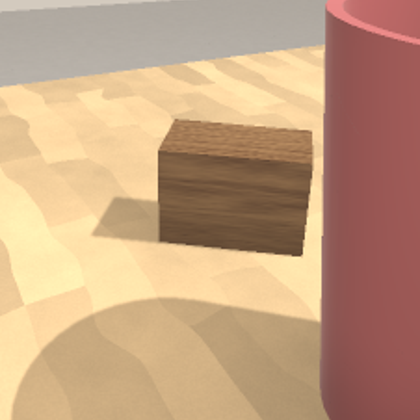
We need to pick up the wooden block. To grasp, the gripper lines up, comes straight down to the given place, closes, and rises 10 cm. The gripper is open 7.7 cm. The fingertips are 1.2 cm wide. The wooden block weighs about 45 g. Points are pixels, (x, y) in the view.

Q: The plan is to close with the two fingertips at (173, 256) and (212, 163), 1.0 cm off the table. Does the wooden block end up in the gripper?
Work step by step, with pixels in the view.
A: Way in: clear.
The fingers overlap it by 3.1 cm from their tips.
Width at the pads: 3.1 cm
Once gripped, the pads press on it head-on.
Weight: about 45 g
Center of mass: (236, 185), 1.7 cm horizontally from the middle of where it's gripped
The pads can hold that.
Answer: Yes
